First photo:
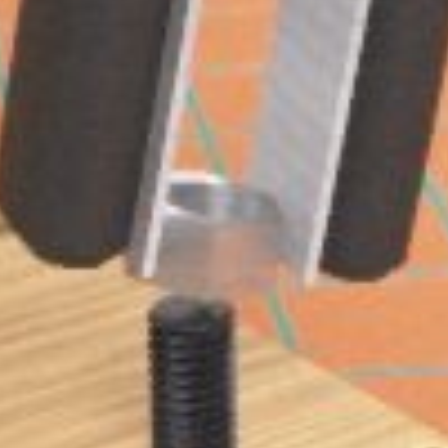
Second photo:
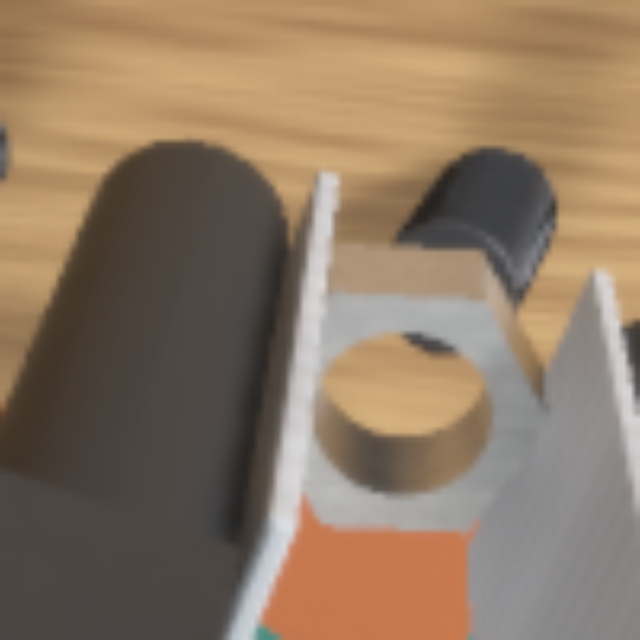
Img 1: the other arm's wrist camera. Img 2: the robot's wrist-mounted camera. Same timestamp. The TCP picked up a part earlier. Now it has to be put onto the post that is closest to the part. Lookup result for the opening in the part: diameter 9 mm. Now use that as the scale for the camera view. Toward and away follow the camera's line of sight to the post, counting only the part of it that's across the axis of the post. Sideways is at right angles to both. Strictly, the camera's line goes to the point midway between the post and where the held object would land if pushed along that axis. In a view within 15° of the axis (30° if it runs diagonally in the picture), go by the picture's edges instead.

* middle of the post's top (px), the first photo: (191, 309)
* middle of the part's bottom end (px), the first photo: (194, 272)
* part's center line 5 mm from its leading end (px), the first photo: (204, 218)
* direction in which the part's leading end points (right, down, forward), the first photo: [-0.18, 0.93, 0.33]
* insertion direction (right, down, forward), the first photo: [0.00, 0.92, 0.40]
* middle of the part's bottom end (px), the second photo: (403, 359)
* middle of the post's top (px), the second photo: (447, 291)
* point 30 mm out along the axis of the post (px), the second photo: (315, 520)
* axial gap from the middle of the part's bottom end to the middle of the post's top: 4.7 mm
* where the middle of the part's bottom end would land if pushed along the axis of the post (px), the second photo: (420, 329)
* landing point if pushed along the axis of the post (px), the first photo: (195, 322)
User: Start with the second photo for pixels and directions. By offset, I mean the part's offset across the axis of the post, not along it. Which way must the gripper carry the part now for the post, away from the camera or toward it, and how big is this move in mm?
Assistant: Toward the camera, 2.7 mm.
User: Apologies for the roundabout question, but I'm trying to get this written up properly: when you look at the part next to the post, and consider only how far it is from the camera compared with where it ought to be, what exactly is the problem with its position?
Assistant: It's too far from the camera
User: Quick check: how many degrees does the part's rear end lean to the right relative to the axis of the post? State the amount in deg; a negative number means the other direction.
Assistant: 11
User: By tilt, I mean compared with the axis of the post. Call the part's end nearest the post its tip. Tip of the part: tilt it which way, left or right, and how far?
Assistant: 11° to the right
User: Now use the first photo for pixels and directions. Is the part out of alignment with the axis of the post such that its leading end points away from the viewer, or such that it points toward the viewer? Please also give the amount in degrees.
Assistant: 4 degrees toward
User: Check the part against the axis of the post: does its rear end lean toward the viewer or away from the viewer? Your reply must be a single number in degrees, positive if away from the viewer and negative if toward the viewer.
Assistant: 4
